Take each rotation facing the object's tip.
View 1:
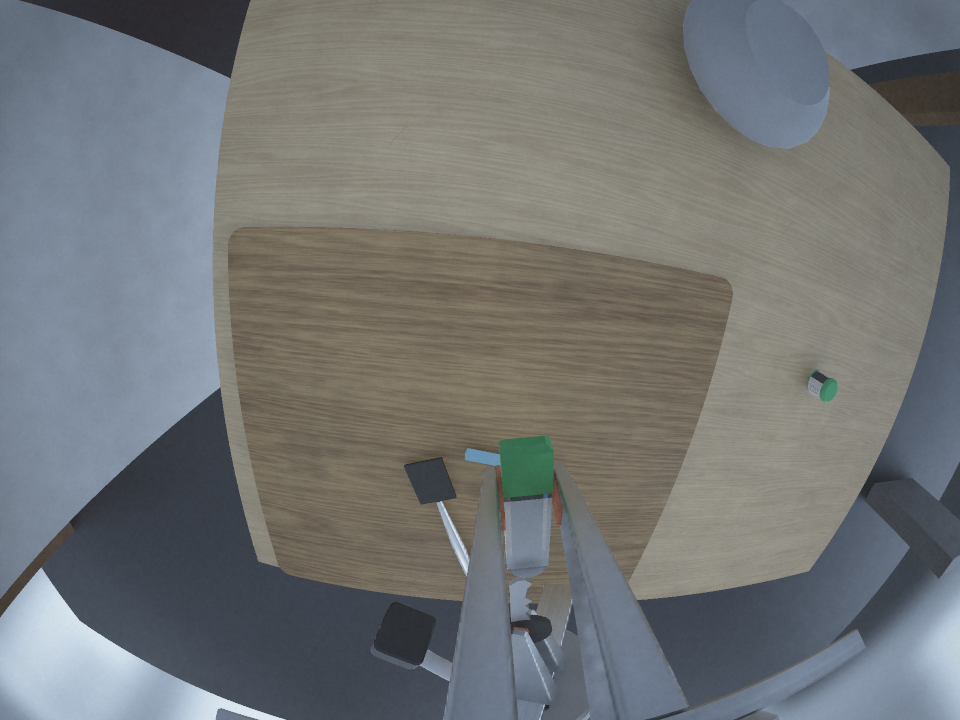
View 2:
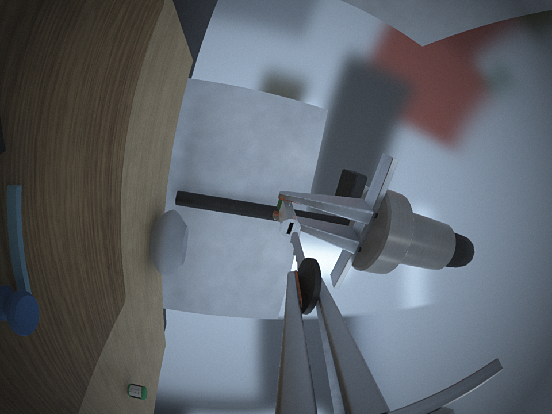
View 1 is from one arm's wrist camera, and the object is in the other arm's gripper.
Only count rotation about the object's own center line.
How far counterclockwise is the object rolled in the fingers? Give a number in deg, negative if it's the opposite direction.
21
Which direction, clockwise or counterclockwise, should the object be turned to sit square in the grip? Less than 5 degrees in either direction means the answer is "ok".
Clockwise
